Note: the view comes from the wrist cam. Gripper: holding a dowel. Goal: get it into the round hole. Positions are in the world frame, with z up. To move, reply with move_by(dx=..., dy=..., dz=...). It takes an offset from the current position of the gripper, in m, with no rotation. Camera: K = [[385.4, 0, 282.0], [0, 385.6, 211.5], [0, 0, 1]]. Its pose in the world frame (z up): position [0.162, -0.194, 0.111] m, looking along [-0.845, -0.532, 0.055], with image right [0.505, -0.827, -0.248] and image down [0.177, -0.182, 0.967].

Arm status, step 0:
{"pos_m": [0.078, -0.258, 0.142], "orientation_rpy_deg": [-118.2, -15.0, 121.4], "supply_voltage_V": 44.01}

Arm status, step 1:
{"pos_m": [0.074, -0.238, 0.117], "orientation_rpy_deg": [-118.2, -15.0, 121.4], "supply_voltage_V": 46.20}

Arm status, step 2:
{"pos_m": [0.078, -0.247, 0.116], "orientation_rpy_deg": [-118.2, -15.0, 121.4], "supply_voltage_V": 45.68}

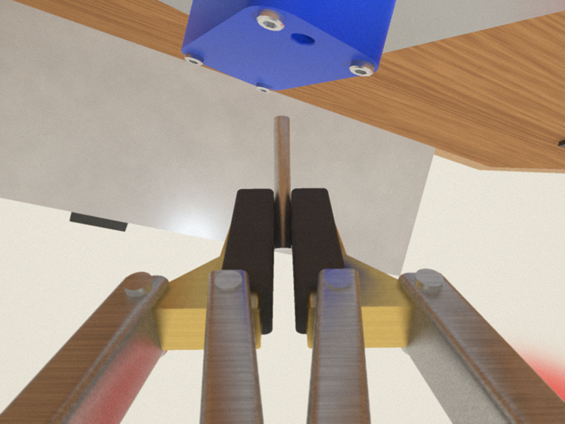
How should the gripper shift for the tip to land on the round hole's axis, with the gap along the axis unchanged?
move_by(dx=0.005, dy=0.002, dz=0.000)

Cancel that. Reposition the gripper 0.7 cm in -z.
move_by(dx=0.000, dy=0.000, dz=-0.007)

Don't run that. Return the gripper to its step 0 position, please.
move_by(dx=0.000, dy=-0.011, dz=0.026)
